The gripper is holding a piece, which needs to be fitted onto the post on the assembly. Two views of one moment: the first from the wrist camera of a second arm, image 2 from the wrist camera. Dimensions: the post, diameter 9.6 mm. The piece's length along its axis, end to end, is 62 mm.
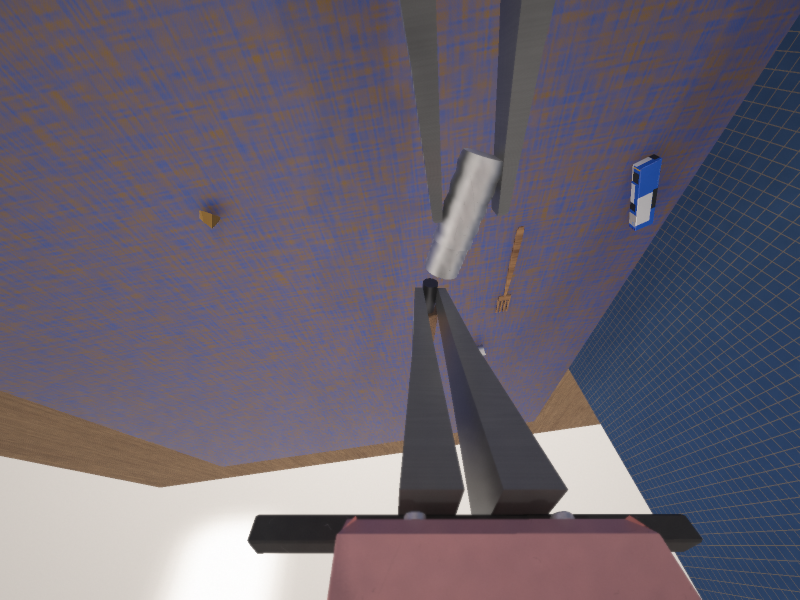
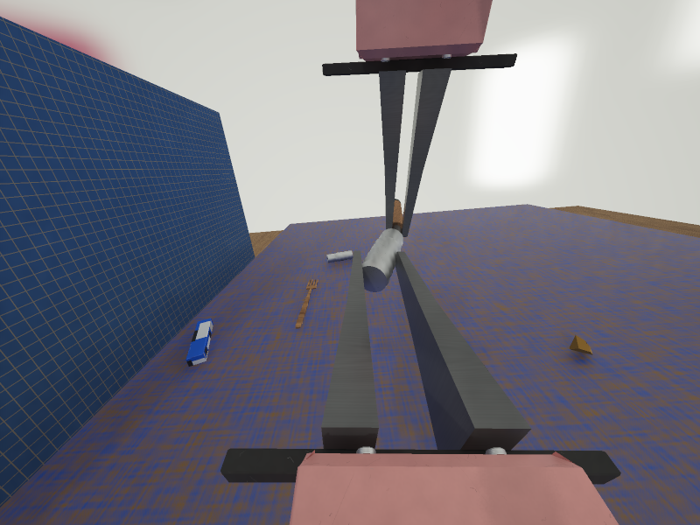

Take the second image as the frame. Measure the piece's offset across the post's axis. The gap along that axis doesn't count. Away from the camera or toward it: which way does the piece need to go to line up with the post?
away

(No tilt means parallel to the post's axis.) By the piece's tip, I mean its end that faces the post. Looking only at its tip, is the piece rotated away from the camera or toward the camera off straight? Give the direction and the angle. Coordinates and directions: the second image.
Toward the camera, 3°

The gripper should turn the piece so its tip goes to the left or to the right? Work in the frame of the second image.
So the tip goes to the left.

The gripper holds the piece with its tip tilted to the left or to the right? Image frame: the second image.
The tip is tilted to the right.

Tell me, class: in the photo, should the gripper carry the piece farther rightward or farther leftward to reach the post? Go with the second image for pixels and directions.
It should carry it farther rightward.

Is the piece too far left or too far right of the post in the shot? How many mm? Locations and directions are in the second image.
Left, 4.2 mm
